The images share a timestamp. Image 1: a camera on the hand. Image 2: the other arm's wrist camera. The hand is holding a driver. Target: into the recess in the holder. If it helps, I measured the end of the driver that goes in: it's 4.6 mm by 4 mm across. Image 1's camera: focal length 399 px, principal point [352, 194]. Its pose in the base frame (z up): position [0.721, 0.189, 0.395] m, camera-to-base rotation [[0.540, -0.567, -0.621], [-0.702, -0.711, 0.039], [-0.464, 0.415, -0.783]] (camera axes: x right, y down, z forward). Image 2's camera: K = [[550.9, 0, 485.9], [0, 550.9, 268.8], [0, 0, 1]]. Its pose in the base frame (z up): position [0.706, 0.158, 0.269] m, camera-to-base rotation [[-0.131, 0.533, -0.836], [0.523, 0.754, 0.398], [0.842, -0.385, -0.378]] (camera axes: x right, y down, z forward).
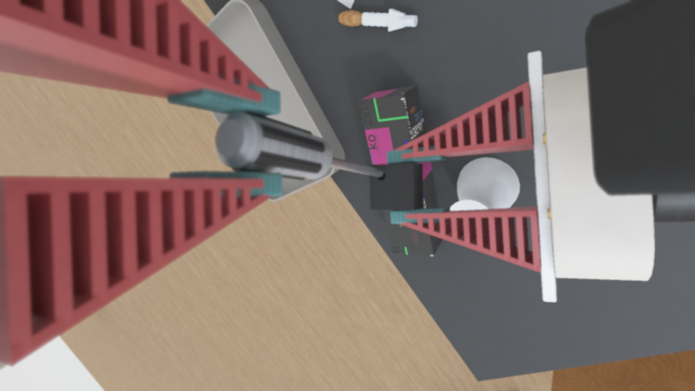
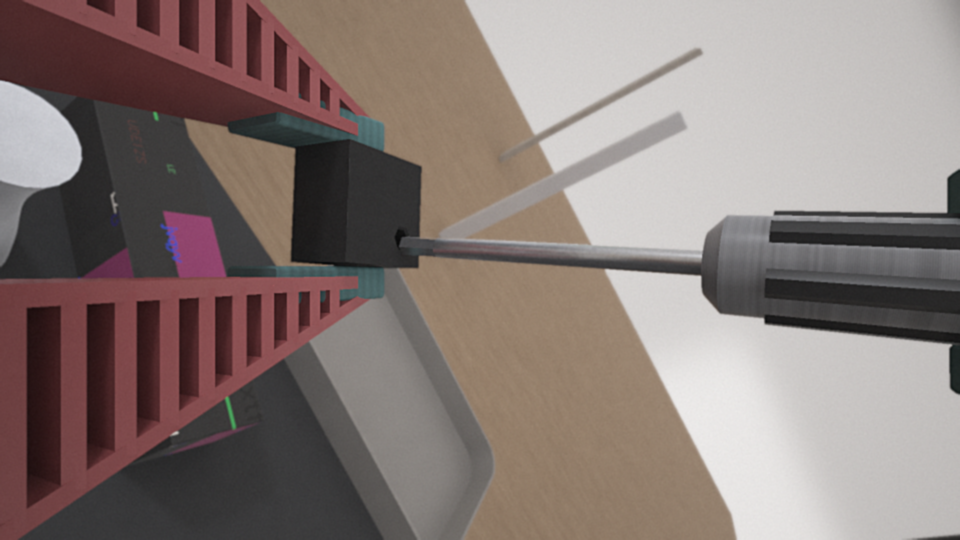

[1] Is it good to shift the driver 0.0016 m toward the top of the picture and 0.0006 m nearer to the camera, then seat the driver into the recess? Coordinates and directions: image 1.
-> Not yet. That move goes the wrong way. Tilt the driver's tail end 4 degrees toward the bottom of the picture, pivoting on its tip. Twist it 13 degrees clockwise, as seen from its tail end. Move the driver 0.0016 m toward the bottom of the picture and 0.0006 m nearer to the camera. Then push it straight in.
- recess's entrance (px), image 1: [381, 176]
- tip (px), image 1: [380, 173]
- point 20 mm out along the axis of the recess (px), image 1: [365, 175]
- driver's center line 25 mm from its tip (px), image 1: [361, 168]
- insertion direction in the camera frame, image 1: [0.47, -0.03, 0.88]
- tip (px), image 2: [404, 245]
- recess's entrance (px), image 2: [402, 238]
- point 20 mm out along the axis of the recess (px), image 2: [475, 236]
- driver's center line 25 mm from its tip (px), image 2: [495, 250]
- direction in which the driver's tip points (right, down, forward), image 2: [-0.87, -0.07, 0.50]
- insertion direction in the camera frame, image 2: [-0.88, 0.00, 0.47]
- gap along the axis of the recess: 0.0003 m
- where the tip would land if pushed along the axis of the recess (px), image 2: [403, 245]
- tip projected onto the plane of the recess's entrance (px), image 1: [380, 173]
